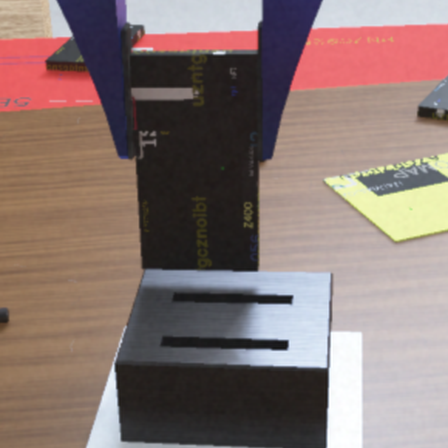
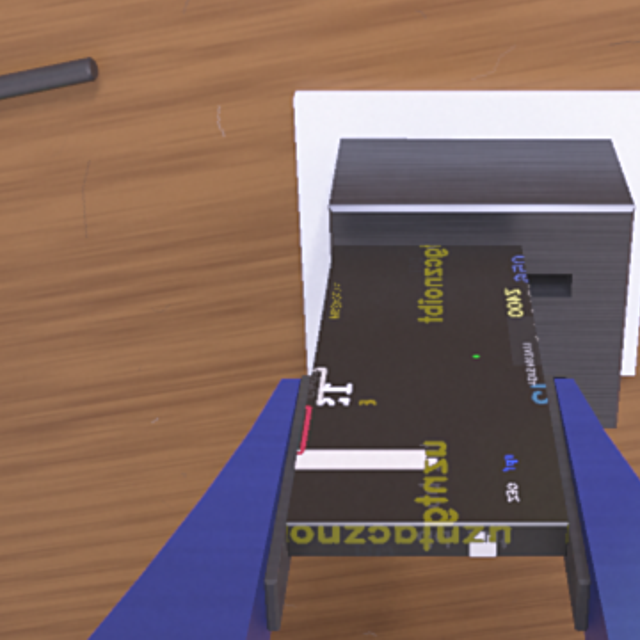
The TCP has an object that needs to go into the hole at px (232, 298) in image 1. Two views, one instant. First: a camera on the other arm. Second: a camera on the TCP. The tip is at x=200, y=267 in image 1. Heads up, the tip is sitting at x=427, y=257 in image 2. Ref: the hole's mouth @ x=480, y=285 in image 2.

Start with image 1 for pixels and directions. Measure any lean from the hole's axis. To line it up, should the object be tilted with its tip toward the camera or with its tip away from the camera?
Tilt it 3.2° with its tip away from the camera.
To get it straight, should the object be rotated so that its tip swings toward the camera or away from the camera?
Away from the camera
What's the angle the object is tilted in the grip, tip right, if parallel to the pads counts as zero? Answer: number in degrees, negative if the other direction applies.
0.0
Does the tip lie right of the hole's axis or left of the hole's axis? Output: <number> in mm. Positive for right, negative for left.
-8
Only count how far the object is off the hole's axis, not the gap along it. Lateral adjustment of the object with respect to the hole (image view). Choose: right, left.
Right
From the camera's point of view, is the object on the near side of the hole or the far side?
The far side.
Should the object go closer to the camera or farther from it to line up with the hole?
Closer
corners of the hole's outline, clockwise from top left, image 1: x=174, y=292, x=293, y=295, x=292, y=304, x=171, y=301
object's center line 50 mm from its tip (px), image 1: x=195, y=83
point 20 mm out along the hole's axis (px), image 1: x=230, y=229
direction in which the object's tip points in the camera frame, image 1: [0.05, 0.87, 0.49]
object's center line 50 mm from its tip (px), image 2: x=427, y=487
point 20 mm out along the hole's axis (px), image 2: x=487, y=366
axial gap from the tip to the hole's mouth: 4 mm
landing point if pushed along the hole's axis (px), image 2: x=427, y=242
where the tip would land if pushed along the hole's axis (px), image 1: x=201, y=281
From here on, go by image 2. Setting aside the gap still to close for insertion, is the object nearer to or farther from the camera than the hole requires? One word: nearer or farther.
nearer
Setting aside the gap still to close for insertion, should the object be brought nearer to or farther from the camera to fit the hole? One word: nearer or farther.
farther
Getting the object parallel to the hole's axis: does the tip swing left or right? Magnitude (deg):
right, 0.3 deg
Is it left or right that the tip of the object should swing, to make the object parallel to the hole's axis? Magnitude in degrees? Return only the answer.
right, 0.3 deg
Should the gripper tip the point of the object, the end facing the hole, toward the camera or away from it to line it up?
Toward the camera
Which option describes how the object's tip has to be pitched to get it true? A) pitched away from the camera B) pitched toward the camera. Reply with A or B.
B
